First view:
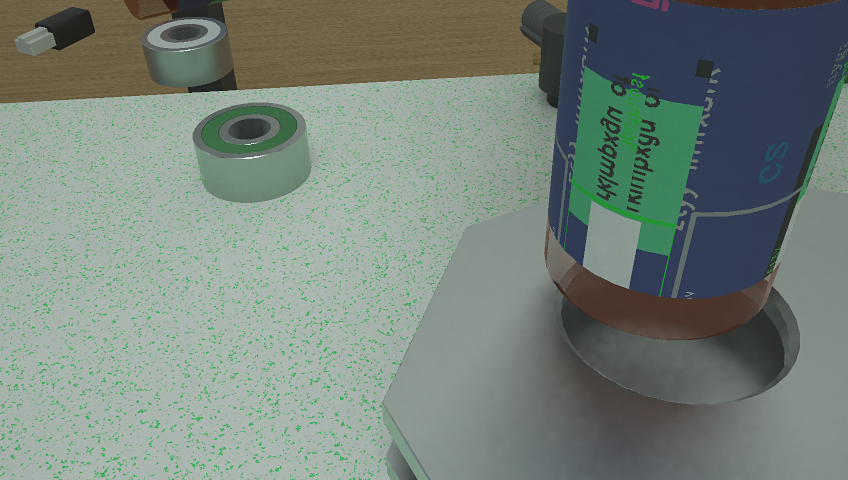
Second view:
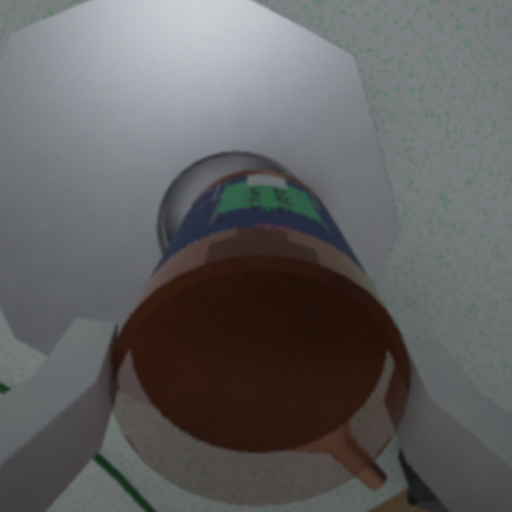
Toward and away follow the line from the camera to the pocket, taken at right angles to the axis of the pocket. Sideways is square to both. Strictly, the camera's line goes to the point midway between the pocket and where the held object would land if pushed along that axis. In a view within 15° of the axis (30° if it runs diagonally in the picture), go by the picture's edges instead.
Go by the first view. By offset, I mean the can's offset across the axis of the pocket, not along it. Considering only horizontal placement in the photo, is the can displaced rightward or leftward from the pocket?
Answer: It's displaced leftward.

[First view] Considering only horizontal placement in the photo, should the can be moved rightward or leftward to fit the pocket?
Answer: It should be moved rightward.

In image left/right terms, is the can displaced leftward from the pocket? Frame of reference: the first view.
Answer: Yes

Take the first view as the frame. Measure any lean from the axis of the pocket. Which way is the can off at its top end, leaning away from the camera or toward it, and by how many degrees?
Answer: Toward the camera, 3°

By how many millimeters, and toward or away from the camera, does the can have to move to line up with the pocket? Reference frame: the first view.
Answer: 4.2 mm toward the camera.

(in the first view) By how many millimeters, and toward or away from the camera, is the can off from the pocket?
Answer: 4.2 mm away from the camera.

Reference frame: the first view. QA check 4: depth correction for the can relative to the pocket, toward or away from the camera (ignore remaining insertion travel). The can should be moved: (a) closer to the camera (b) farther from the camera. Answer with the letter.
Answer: a
